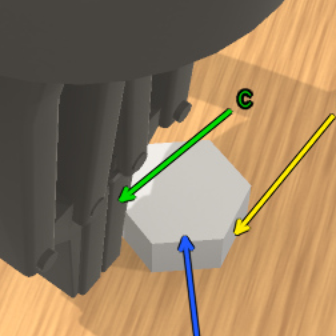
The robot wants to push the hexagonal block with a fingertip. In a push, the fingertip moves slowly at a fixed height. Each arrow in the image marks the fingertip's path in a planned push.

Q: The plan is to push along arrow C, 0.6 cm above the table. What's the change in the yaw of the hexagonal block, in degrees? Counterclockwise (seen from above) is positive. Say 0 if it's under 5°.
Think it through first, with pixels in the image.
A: The push goes from [229, 111] to [121, 199].
In the image, it goes mostly left.
The center of mass is at [180, 205].
The push's line passes above the center of mass.
Pushing left, above the center of mass, turns it counterclockwise.
Answer: 52
